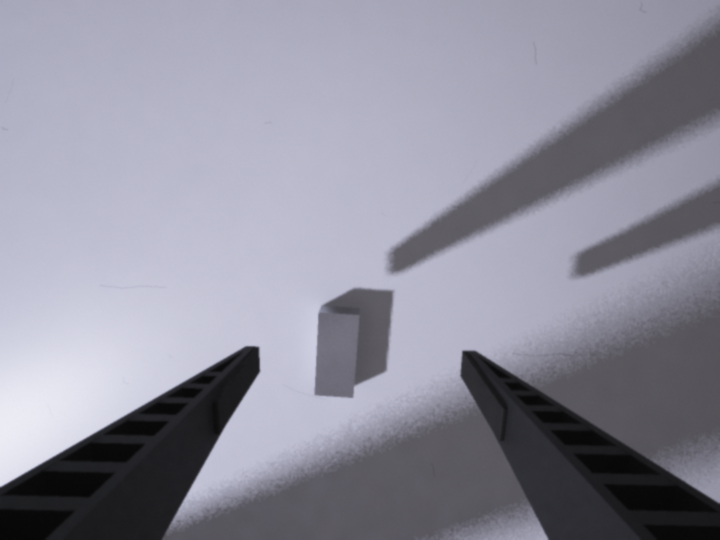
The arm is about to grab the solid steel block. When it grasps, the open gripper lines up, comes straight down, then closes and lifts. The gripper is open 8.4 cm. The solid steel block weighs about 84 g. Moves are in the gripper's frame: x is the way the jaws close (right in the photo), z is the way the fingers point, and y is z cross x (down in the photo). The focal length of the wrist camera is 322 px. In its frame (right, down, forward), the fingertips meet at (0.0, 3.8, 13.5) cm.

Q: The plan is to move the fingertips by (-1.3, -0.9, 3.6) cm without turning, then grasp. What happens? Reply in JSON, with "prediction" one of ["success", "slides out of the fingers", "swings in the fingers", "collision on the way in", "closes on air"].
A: {"prediction": "success"}

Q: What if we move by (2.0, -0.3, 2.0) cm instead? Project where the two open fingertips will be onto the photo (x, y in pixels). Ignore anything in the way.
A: (314, 334) and (490, 338)

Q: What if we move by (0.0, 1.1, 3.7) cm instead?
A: (282, 347) and (438, 350)
